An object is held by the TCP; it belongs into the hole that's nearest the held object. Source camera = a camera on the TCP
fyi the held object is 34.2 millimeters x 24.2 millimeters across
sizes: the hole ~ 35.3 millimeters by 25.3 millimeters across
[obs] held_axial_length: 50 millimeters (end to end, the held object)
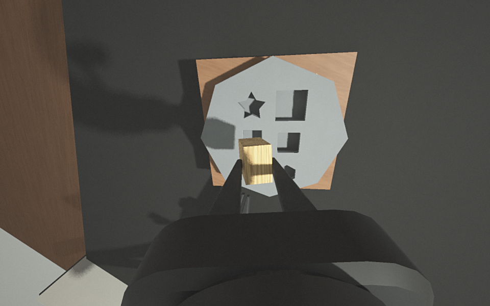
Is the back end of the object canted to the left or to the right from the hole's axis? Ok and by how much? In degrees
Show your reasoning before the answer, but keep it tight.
Leading end at (250, 153)
30 mm back along its center line: (254, 159)
If it were straight, that would be at (247, 166)
The difference has a component of 5.8 px to the right
At about 1.03 px/mm, that's 5.8 / 1.03 = 5.6 mm
Its back end leans asin(5.6 / 30) = 11° that way, so its leading end points to the left
Answer: right, 11°
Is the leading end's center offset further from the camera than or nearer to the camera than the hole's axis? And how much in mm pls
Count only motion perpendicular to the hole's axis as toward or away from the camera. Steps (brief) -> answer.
Leading end at (250, 153), hole at (252, 142)
Gap along the axis ≈ 49.9 mm
Pushed straight in, it lands at (253, 137)
Its miss has a component of 5.1 px nearer to the camera
Scale that way ≈ 0.68 px/mm
Offset = 5.1 / 0.68 = 7.5 mm
Answer: nearer, 7.5 mm
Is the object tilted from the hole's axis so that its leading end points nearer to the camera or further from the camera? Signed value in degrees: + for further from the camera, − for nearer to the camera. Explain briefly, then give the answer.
Leading end at (250, 153)
30 mm back along its center line: (254, 159)
If it were straight, that would be at (247, 166)
The difference has a component of 7.0 px nearer to the camera
At about 0.9 px/mm, that's 7.0 / 0.9 = 7.8 mm
Its back end leans asin(7.8 / 30) = 15° that way, so its leading end points further from the camera
Answer: +15
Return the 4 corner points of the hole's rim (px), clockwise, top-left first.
(242, 130), (261, 130), (261, 154), (243, 154)
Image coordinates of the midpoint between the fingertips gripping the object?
(255, 161)
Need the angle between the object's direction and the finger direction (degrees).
13°
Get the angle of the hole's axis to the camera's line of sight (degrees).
22°
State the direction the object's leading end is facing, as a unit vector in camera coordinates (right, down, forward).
[-0.12, -0.23, 0.97]
